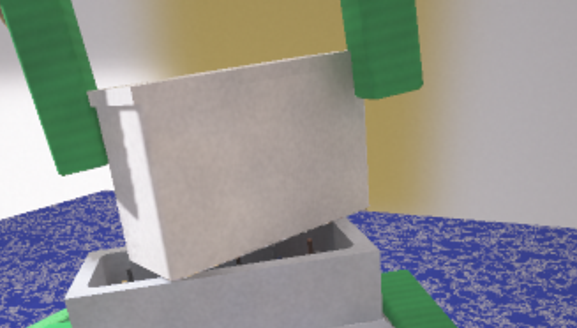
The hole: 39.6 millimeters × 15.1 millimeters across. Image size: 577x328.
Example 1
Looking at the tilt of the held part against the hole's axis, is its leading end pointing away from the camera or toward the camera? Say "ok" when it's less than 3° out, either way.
ok

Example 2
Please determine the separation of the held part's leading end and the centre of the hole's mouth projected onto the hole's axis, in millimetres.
1

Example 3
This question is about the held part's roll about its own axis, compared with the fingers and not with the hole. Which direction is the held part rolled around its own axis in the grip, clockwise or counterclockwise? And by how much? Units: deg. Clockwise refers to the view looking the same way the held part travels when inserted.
31° counterclockwise

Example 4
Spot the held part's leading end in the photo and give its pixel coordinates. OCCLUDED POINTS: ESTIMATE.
(255, 232)

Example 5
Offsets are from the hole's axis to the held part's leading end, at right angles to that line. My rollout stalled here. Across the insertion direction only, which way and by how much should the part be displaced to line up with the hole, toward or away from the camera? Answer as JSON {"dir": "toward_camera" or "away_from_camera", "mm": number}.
{"dir": "toward_camera", "mm": 3}

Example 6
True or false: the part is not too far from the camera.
False

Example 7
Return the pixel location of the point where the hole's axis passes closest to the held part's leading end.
(217, 242)

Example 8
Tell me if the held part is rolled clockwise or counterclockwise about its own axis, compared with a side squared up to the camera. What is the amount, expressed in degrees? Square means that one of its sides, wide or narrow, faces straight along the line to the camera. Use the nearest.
36° counterclockwise

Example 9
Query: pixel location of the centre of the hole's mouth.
(218, 251)

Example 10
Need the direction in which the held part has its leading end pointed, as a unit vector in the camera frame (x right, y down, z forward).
[0.14, 0.92, 0.36]

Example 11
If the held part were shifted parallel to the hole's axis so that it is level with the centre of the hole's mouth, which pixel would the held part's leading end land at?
(256, 240)

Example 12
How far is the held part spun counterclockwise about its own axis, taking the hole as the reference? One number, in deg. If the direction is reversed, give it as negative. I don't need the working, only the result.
31

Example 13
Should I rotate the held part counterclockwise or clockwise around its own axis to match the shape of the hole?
Clockwise

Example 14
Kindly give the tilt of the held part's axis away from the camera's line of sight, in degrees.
72

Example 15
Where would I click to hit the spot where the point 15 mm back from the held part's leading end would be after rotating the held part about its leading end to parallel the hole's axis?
(243, 138)
